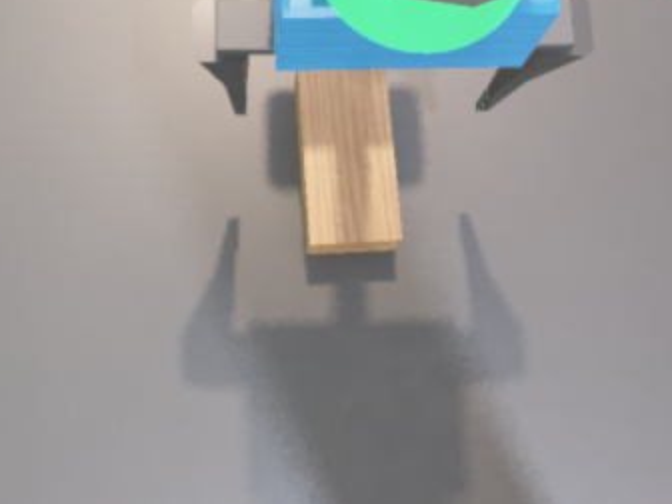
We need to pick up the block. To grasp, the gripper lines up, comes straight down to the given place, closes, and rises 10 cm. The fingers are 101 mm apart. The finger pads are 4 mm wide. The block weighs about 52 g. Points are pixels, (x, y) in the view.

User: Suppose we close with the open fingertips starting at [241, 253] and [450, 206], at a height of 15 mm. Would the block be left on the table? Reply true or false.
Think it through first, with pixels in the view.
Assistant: Way in: clear.
The fingers overlap it by 9 mm from their tips.
Width at the pads: 43 mm
Once gripped, the pads press on it about 10° from head-on.
Weight: about 52 g
Center of mass: [346, 158], 35 mm horizontally from the middle of where it's gripped
The pads can hold that.
Answer: false
